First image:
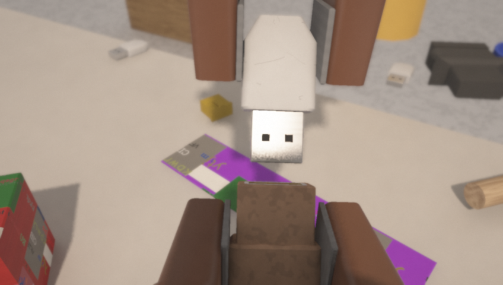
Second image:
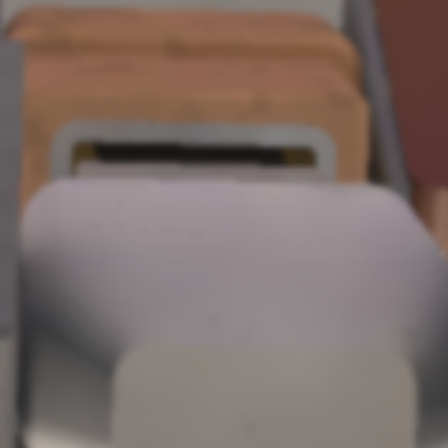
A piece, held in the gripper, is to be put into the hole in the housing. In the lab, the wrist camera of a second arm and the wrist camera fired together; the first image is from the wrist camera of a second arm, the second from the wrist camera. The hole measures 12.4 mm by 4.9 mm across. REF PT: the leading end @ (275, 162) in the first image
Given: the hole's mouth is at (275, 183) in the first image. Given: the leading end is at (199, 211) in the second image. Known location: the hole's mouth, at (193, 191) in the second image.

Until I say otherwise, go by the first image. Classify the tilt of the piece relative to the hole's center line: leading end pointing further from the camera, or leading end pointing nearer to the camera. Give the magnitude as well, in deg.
0 degrees
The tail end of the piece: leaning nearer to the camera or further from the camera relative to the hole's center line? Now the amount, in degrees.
0 degrees
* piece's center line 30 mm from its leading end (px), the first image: (279, 35)
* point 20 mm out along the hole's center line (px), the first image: (277, 98)
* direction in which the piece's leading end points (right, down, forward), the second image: [0.00, 0.01, 1.00]
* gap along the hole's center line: 5 mm
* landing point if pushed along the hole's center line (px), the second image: (193, 192)
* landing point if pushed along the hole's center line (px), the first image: (275, 183)
